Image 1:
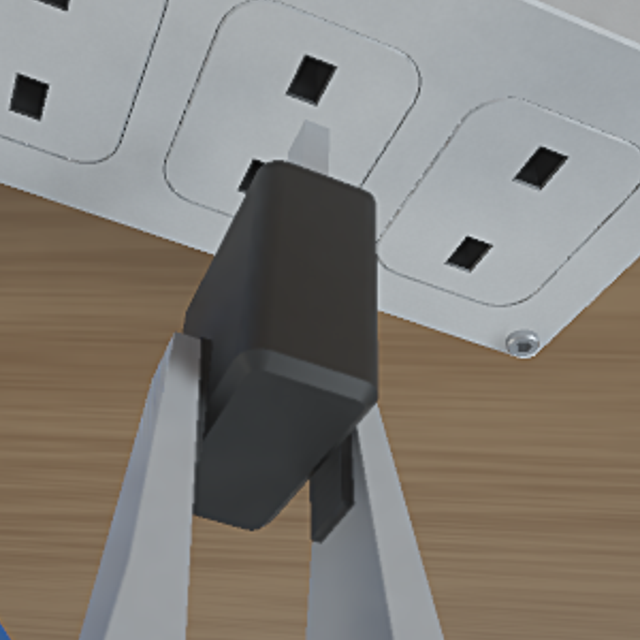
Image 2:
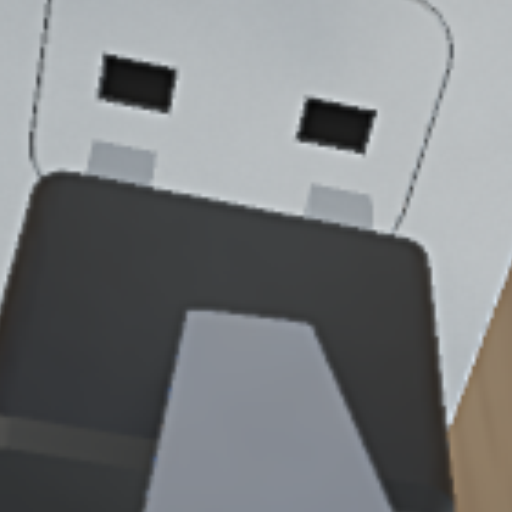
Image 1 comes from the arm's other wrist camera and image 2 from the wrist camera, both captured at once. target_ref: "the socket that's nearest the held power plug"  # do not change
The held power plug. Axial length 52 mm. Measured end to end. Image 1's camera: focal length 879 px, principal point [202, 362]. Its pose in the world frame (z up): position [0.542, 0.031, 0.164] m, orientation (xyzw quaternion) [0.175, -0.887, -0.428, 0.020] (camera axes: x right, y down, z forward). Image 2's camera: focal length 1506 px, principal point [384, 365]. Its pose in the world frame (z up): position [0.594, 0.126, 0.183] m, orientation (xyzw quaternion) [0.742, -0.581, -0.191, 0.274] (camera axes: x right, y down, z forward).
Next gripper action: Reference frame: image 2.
It's lined up and straight, so guide it straight in.

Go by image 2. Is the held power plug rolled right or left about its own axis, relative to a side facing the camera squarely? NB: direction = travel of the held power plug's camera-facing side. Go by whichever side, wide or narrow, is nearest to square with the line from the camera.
Right
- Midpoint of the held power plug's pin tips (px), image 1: [280, 190]
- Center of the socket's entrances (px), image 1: [283, 133]
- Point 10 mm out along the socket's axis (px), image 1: [280, 169]
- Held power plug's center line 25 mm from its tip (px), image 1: [269, 303]
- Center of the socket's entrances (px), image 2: [237, 105]
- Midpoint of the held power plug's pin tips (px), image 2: [231, 182]
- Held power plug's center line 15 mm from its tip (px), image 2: [224, 267]
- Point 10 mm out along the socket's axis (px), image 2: [233, 152]
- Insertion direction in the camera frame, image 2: [-0.04, -0.63, 0.78]
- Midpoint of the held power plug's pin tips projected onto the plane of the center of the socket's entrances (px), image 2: [237, 107]
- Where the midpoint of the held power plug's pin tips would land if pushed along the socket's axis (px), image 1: [285, 133]
